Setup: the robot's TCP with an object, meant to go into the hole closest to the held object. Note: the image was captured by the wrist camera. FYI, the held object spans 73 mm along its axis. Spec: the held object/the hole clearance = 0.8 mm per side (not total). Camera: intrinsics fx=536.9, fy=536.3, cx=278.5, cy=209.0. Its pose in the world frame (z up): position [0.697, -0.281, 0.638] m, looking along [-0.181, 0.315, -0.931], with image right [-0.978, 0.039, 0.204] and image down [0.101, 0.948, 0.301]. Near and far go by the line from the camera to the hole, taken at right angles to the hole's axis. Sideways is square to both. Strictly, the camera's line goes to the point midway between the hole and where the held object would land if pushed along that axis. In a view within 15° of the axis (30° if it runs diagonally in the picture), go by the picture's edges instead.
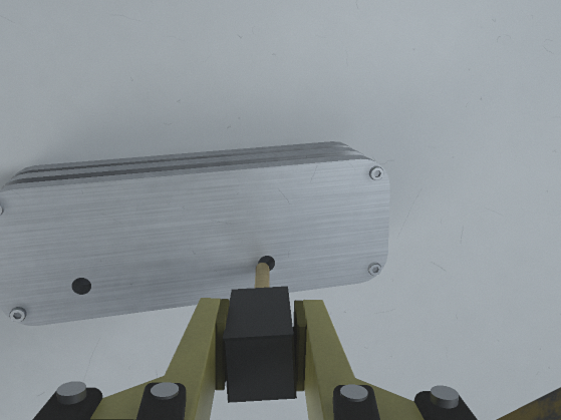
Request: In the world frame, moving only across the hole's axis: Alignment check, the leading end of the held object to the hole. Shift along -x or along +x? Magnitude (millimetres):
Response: 2.0 mm -x

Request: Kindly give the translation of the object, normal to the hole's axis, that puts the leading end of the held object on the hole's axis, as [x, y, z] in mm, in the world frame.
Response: [-2.0, -0.6, 0.0]

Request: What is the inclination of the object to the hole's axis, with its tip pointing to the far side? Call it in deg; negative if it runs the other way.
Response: 10

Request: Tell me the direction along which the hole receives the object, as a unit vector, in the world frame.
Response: [0.00, 0.00, -1.00]

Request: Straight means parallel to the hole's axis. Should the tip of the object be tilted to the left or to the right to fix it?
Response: The tip should be tilted to the left.

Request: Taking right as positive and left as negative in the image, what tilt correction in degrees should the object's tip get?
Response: -7°
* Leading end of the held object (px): (262,268)
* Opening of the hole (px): (266,263)
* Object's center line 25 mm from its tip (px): (261,293)
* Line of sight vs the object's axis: 18°
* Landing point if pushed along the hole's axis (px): (261,265)
